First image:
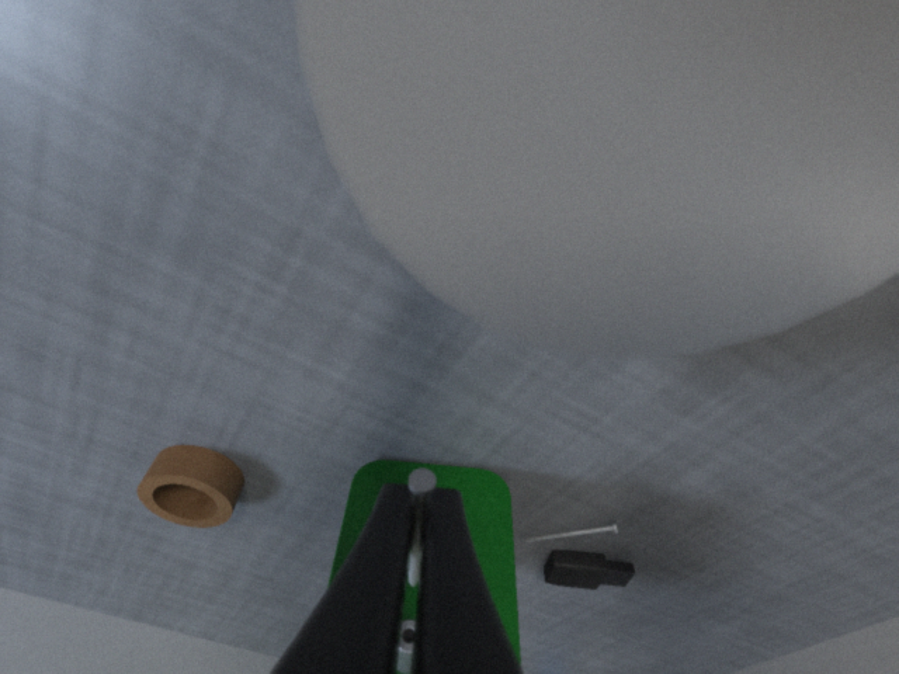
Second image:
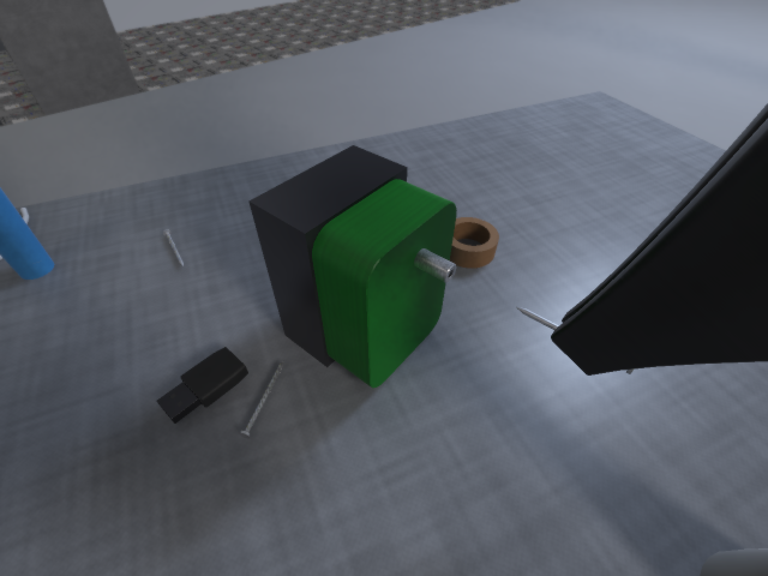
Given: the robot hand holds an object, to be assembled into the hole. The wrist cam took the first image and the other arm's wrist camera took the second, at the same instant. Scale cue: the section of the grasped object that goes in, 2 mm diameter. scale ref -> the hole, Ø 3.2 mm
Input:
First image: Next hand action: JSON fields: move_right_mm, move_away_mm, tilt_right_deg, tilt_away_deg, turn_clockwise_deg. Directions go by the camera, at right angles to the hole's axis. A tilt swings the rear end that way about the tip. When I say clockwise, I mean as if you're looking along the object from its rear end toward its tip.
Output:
{"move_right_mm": 0.3, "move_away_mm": 0.0, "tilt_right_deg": 0, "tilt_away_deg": 0, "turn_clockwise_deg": 0}
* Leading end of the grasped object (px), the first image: (412, 586)
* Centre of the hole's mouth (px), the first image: (409, 635)
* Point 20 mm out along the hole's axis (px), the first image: (413, 596)
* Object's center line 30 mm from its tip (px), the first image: (420, 501)
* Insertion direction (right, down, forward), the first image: [-0.09, 0.77, 0.63]
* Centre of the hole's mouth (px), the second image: (451, 273)
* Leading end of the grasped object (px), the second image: (516, 306)
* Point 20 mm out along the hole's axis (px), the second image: (503, 301)
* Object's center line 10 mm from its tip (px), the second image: (546, 322)
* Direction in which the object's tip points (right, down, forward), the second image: [-0.77, -0.46, 0.44]
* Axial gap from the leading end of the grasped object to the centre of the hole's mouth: 24.2 mm
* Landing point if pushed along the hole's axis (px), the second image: (451, 273)
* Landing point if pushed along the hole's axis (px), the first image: (408, 635)

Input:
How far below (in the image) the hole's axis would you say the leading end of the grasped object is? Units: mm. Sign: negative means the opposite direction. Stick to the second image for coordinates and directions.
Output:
-0.2
